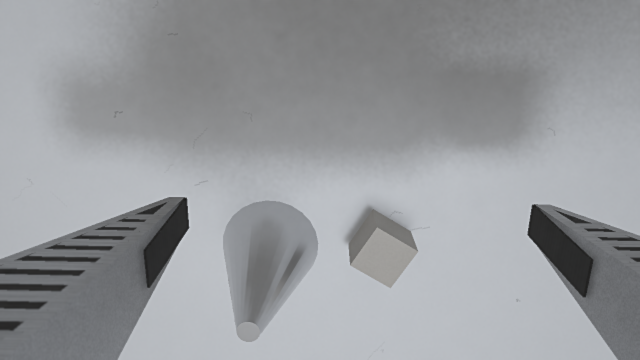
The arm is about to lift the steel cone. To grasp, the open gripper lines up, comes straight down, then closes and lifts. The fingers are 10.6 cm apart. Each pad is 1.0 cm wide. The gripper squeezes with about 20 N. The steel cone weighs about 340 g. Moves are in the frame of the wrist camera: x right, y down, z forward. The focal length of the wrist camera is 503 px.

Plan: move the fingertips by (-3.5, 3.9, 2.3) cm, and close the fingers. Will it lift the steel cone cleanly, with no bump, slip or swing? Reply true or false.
true
